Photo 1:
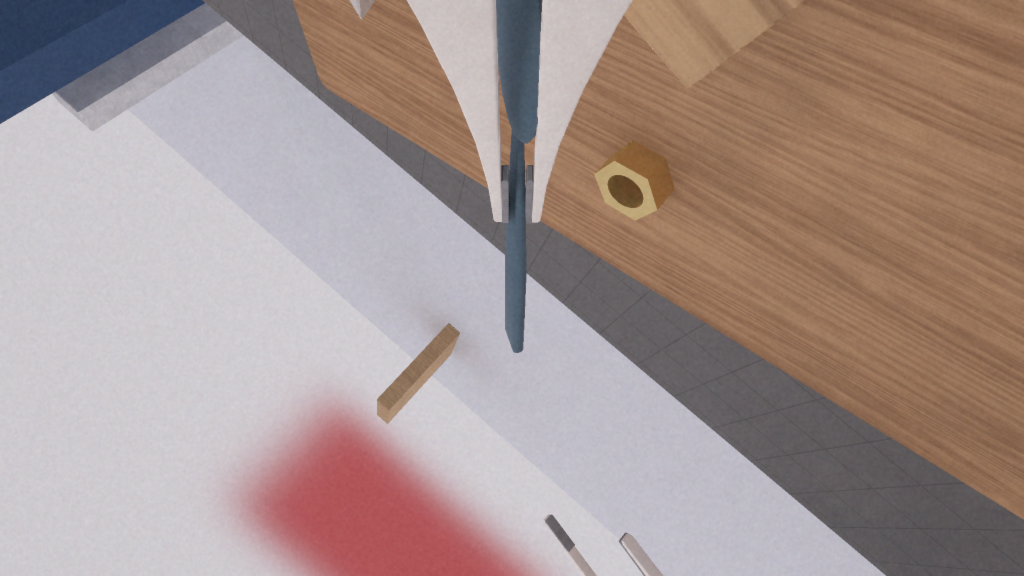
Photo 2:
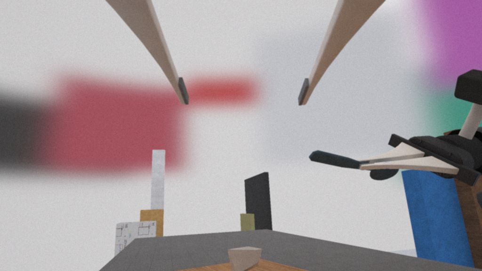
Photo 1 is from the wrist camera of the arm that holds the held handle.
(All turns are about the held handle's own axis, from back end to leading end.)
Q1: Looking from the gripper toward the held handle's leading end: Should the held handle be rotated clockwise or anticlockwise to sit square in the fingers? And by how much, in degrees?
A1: 17° clockwise
